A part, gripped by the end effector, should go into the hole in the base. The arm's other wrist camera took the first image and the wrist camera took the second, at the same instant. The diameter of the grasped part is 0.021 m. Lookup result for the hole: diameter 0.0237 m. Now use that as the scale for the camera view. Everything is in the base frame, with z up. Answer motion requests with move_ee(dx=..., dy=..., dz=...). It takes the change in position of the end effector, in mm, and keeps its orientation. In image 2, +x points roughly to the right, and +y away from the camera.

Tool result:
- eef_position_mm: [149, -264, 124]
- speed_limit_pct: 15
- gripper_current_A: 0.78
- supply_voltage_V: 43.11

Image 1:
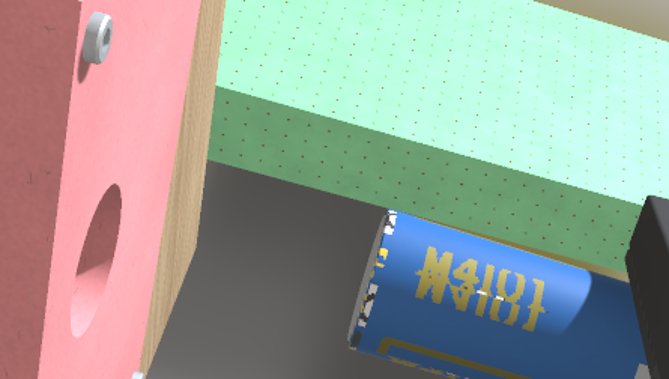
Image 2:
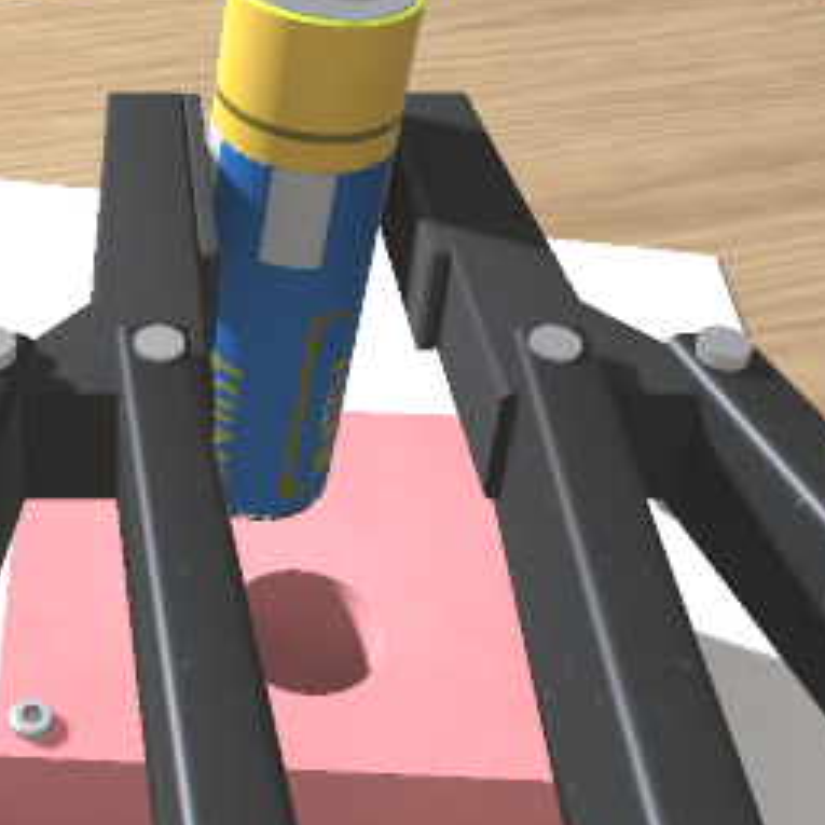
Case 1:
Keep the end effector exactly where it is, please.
move_ee(dx=0, dy=0, dz=0)
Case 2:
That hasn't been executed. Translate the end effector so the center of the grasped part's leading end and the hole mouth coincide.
move_ee(dx=12, dy=7, dz=-39)
